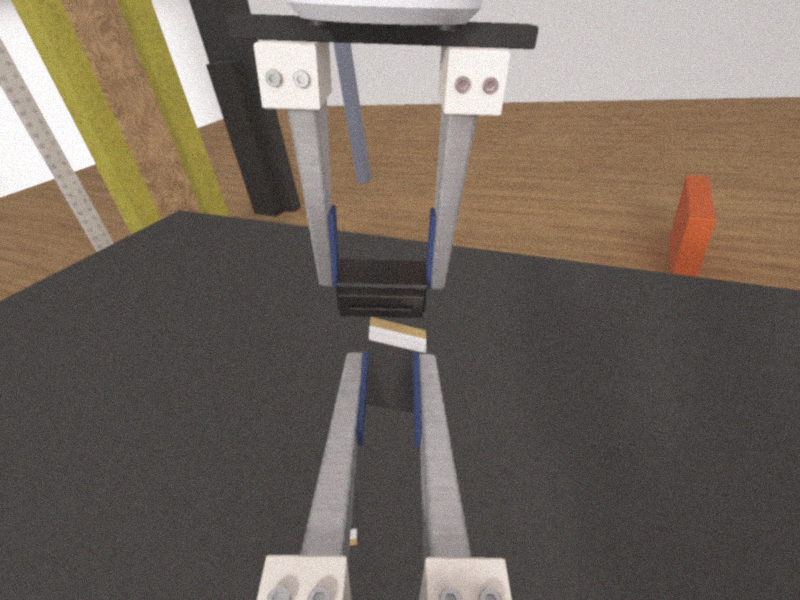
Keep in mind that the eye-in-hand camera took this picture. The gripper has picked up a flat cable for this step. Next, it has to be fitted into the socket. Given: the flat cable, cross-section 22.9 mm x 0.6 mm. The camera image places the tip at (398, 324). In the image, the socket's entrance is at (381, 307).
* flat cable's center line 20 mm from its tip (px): (397, 370)
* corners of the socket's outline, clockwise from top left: (350, 304), (411, 306), (411, 309), (350, 308)
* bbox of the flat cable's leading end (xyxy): [371, 317, 424, 331]
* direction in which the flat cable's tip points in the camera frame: [0.02, -0.80, 0.60]
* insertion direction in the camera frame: [0.00, -0.63, 0.78]
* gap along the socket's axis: 8 mm
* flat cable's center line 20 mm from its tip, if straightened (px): (398, 362)

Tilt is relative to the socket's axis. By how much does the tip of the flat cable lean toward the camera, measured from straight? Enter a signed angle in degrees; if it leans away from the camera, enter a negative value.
14°

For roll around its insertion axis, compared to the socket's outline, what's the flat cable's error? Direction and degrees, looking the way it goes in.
Clockwise 22°

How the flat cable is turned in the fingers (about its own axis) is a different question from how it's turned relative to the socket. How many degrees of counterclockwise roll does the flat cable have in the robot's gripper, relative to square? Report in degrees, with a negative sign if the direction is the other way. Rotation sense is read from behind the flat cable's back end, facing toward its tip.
-22
